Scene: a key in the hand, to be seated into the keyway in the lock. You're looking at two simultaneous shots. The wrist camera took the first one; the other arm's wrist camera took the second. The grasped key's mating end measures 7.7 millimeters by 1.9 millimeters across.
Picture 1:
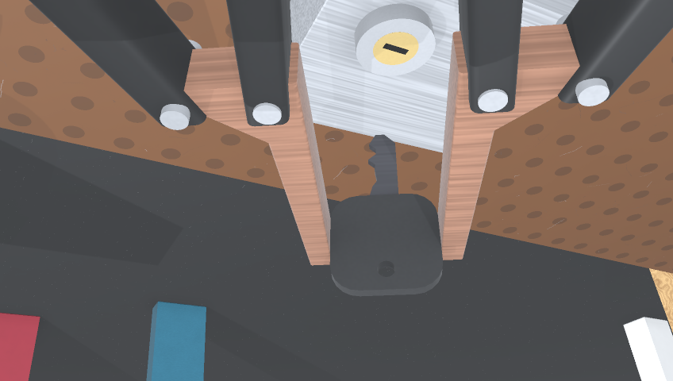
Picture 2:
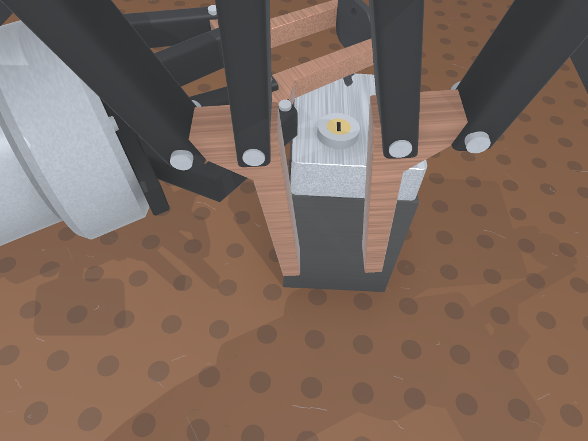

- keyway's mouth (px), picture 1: (395, 48)
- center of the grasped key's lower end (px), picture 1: (379, 137)
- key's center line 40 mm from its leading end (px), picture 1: (386, 273)
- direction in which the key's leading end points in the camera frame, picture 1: [0.00, -0.81, 0.58]
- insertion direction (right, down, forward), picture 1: [-0.07, -0.85, 0.52]
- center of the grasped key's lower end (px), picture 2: (347, 84)
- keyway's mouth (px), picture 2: (338, 126)
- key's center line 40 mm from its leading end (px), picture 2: (356, 10)
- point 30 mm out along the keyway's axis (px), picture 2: (345, 81)
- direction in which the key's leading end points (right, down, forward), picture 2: [0.00, 0.54, 0.84]
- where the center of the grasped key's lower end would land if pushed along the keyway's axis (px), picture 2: (339, 138)
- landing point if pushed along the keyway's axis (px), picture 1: (366, 39)
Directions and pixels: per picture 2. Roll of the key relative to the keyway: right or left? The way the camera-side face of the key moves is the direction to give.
right
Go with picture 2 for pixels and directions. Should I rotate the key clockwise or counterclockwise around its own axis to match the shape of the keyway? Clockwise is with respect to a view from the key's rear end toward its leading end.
clockwise
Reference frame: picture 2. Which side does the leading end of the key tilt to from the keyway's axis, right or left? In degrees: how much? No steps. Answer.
right, 1°
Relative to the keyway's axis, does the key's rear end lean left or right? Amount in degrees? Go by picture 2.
left, 1°
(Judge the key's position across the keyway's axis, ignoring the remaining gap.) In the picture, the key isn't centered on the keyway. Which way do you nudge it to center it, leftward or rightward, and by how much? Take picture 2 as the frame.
Leftward, 1 mm
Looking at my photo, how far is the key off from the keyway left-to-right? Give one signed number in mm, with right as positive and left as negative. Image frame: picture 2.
+1 mm
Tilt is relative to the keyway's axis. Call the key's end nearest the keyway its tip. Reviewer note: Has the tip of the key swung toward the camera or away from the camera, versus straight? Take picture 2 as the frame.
The tip has swung 6° away from the camera.
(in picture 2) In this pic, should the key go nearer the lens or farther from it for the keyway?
Farther
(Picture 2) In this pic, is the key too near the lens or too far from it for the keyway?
Too near
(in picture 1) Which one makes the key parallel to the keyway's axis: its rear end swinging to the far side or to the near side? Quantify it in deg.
far side, 5°
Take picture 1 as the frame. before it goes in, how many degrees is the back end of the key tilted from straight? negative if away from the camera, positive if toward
+5°
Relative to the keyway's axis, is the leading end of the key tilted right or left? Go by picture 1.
right
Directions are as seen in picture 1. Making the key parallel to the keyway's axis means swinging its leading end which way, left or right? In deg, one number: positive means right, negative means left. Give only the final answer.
-4
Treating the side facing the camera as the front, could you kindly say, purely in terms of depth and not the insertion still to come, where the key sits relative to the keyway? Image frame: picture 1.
In front of it
